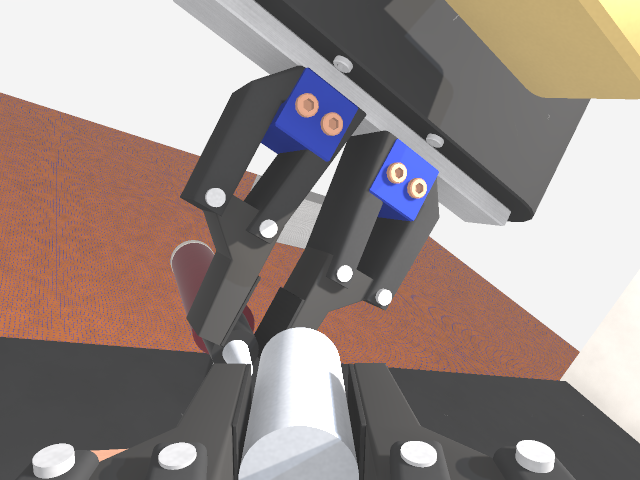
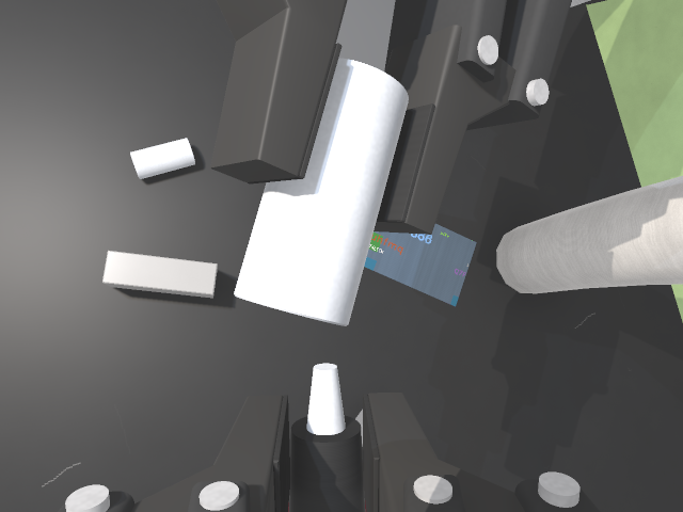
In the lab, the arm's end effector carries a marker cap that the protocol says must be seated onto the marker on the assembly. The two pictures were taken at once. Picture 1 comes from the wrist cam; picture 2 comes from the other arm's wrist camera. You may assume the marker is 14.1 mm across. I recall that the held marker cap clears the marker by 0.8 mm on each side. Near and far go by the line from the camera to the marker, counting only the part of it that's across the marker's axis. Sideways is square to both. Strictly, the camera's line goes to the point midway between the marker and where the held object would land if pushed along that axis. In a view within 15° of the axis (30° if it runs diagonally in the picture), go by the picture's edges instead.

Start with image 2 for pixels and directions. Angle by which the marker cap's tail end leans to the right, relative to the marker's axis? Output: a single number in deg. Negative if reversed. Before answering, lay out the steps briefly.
Leading end at [291, 311]
30 mm back along its center line: [341, 132]
If it were straight, that would be at [287, 116]
The difference has a component of 54.2 px to the right
At about 6.36 px/mm, that's 54.2 / 6.36 = 8.5 mm
Its tail end leans asin(8.5 / 30) = 16° that way, so its leading end points to the left
Answer: 16

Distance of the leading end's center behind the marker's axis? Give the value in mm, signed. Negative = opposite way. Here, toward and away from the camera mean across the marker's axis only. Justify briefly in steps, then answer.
Image 2: leading end at [291, 311], marker at [325, 366]
Image 1: leading end at [299, 364], marker at [244, 371]
Let g be the gap along the axis, d the offset away from image 2's camera, and s the offset to the right in image 2
s ≈ -5.6 mm
In image 2 it looks 8.6 mm out along the axis: 0.96 g + 0.29 d + 0.01 s = 8.6
In image 1 it looks 11.7 mm across the axis (right is positive): -0.79 d - 0.61 s = 11.7
Solving: g = 12.2 mm, d = -10.5 mm
Answer: -10.5

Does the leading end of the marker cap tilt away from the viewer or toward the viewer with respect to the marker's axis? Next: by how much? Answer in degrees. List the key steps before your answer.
If it were straight, the marker cap would be seen about 79° from end-on
It's seen about 88° from end-on
Its tail end leans 88 - 79 = 9° away from the viewer, so its leading end points toward the viewer
Answer: 9 deg toward
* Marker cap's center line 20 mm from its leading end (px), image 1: [299, 413]
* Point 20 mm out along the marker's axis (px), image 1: [265, 415]
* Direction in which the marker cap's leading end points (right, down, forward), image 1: [-0.04, -0.22, 0.98]
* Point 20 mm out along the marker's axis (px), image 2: [323, 255]
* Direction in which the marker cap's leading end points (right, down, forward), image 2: [-0.26, 0.96, -0.10]
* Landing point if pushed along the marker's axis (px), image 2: [292, 387]
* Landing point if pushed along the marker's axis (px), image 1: [284, 342]

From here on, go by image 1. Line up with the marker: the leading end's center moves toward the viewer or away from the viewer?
Away
